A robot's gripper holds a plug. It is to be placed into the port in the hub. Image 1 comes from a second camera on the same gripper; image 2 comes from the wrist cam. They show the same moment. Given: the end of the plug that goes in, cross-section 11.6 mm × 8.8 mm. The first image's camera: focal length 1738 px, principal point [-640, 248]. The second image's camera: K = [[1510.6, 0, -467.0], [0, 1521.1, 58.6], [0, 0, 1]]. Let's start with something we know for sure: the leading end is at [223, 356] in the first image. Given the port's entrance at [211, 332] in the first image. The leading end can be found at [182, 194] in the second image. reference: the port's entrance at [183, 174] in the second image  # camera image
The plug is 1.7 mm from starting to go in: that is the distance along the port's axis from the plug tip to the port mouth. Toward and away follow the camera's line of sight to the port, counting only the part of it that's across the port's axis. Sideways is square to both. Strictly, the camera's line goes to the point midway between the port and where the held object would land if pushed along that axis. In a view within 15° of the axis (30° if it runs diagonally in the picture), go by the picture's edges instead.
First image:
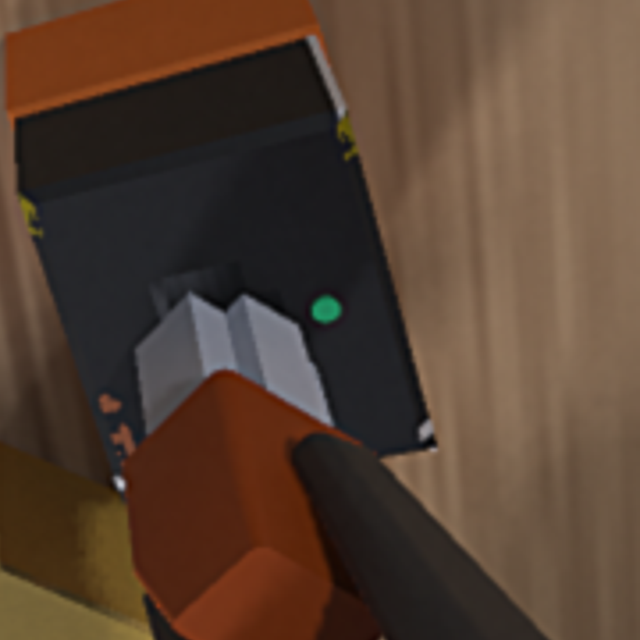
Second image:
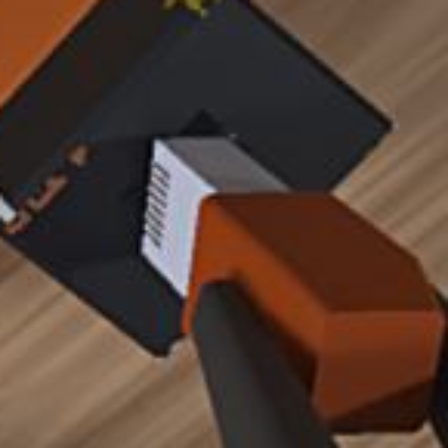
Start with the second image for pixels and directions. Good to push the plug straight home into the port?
Not yet. Roll the plug 38.6° clockwise, as seen from its back end. Move the plug 1 mm up in the image. Then slide it straight in.

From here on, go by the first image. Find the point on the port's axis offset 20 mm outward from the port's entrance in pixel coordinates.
[241, 471]

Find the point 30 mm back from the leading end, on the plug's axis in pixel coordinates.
[272, 585]

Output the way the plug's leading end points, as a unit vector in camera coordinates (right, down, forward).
[0.30, -0.46, 0.83]

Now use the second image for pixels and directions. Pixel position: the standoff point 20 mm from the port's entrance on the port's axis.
[282, 265]

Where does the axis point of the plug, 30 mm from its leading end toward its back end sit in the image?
[346, 346]

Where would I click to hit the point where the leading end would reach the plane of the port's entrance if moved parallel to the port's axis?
[175, 188]

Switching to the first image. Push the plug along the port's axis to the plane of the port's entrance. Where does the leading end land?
[221, 345]
